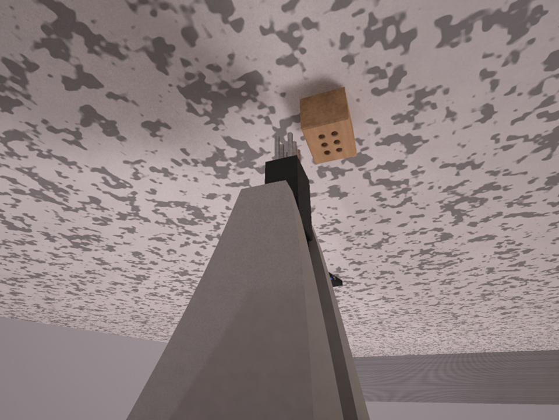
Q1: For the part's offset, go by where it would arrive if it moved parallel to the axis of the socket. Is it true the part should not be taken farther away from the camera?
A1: No

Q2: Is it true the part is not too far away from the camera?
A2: Yes

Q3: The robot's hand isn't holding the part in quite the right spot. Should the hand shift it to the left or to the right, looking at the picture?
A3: It should shift it to the right.

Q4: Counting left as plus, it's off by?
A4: 11.6 mm

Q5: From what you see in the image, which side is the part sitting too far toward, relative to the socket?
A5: The left
